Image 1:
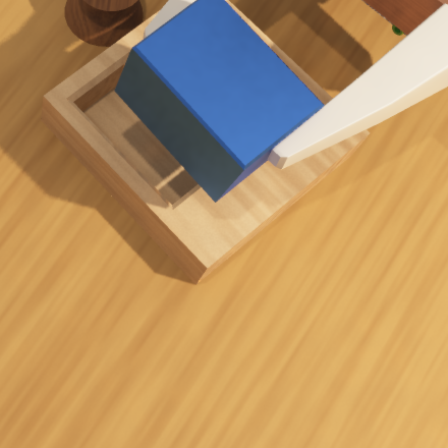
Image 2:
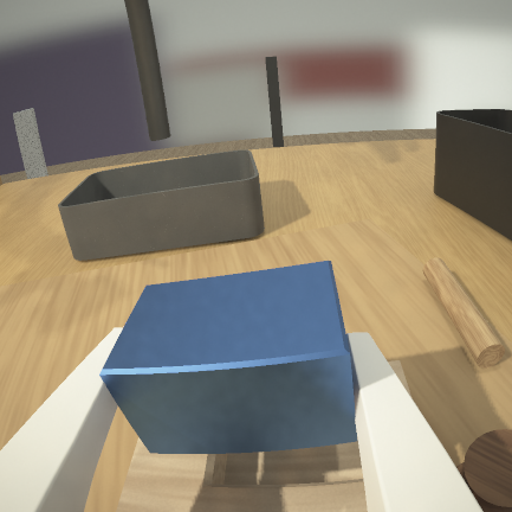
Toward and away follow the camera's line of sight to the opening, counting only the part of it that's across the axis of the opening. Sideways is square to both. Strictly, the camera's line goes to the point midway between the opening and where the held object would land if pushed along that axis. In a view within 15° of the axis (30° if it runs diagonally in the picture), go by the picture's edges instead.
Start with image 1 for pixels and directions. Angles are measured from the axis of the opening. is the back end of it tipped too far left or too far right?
right
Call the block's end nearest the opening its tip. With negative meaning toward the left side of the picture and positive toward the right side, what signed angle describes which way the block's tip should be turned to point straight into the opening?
+4°
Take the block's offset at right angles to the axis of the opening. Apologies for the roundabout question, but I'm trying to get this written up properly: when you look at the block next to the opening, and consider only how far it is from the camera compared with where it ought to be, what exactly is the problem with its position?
It's too close to the camera
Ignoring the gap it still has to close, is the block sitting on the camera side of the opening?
Yes
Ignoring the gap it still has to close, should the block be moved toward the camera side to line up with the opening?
No
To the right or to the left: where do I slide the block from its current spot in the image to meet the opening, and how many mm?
To the left, 13 mm
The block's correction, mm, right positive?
-13 mm
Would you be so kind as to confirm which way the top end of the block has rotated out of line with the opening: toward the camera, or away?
Toward
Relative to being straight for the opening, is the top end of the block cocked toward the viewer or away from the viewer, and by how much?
Toward the viewer, 3°
